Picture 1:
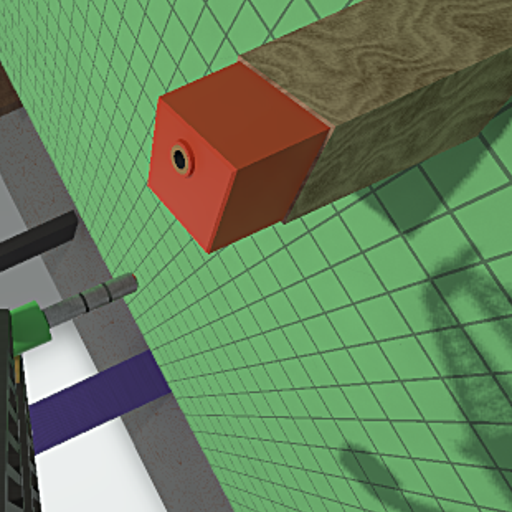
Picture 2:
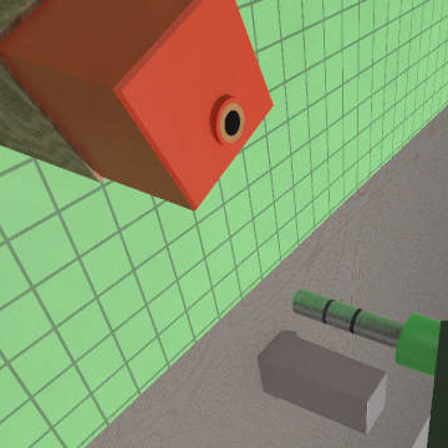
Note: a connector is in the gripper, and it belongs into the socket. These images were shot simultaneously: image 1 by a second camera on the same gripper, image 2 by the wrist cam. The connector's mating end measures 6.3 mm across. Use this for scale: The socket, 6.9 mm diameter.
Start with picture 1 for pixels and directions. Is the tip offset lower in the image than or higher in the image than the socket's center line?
Lower

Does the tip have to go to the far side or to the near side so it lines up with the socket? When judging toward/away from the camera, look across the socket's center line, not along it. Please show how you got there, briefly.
Picture 1: tip at (135,280), socket at (179,159)
Picture 2: tip at (296,300), socket at (232,123)
Let g be the gap along the axis, d the offset away from picture 1's camera, and s the offset downward in picture 1
s ≈ 29.8 mm
In picture 1 it looks 21.4 mm out along the axis: 0.87 g + 0.48 d - 0.05 s = 21.4
In picture 2 it looks 35.5 mm across the axis (down is positive): -0.96 d + 0.28 s = 35.5
Solving: g = 41.9 mm, d = -28.3 mm
So: Far side

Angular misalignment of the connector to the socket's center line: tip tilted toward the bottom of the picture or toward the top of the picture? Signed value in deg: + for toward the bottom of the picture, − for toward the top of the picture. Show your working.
Tip at (135,280)
30 mm back along its center line: (43,320)
If it were straight, that would be at (44,322)
The difference has a component of 1.8 px toward the top of the picture
At about 3.34 px/mm, that's 1.8 / 3.34 = 0.5 mm
Its rear end leans asin(0.5 / 30) = 1° that way, so its tip points toward the bottom of the picture
So: 1

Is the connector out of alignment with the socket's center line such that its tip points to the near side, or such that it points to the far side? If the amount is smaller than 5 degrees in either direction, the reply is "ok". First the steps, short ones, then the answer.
If it were straight, the connector would be seen about 70° from end-on
It's seen about 72° from end-on
Its rear end leans 72 - 70 = 2° to the far side, so its tip points to the near side
So: ok

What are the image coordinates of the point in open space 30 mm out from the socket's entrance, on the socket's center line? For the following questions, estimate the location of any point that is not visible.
(104,193)

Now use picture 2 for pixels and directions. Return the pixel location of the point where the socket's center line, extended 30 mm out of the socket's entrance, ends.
(327,155)

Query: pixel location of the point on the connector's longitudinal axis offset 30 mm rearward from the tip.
(406,338)

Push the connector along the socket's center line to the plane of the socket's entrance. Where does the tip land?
(156,246)

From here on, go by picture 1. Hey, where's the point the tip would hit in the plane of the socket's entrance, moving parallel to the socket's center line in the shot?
(258,224)
